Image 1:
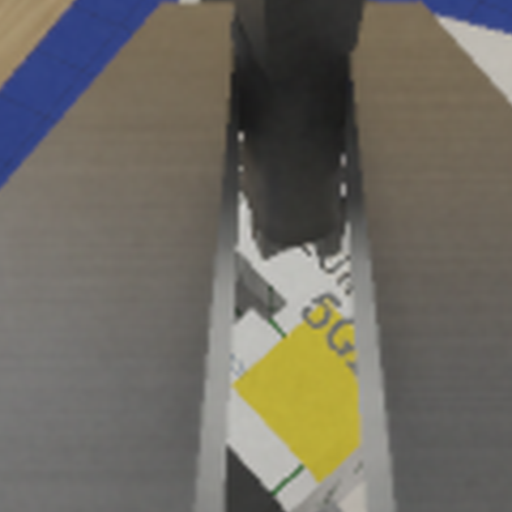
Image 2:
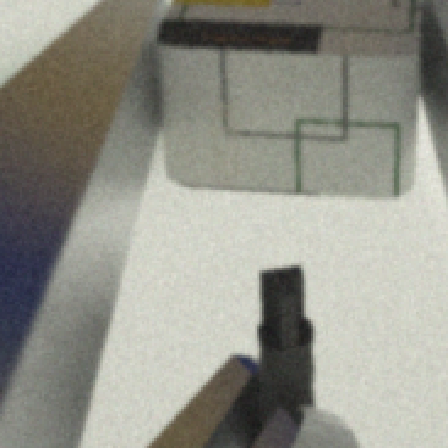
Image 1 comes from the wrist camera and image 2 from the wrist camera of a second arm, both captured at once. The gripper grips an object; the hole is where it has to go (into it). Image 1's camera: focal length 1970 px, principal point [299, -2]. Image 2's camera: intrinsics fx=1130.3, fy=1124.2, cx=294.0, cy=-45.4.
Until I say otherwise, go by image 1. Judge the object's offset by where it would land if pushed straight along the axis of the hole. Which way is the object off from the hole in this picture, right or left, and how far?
Right, 6 mm
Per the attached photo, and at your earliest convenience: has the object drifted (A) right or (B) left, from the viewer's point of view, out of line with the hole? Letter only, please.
A
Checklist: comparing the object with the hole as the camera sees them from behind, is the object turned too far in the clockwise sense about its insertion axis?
Yes
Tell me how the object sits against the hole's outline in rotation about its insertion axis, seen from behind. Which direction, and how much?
Clockwise, 19 degrees
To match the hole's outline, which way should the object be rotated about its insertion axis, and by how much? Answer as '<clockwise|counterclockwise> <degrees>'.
counterclockwise 19
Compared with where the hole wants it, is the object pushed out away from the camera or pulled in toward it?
Pulled in
